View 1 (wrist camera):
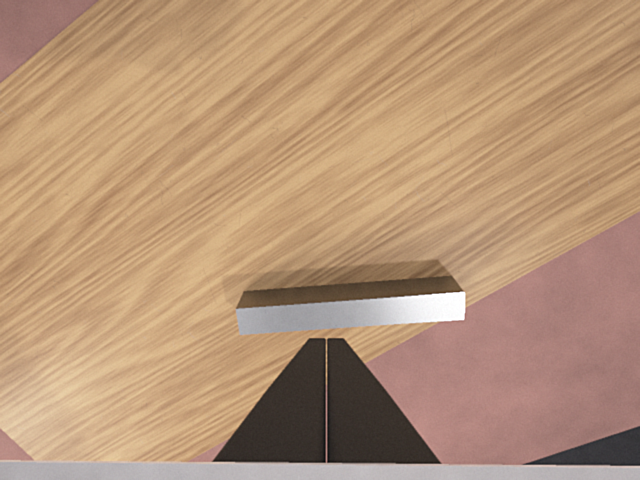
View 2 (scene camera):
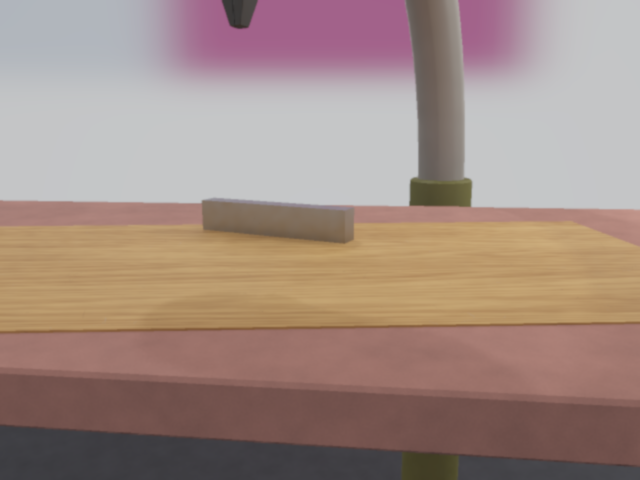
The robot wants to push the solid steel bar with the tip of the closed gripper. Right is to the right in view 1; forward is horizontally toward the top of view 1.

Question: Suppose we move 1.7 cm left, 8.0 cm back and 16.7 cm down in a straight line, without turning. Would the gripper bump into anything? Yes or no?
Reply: Yes
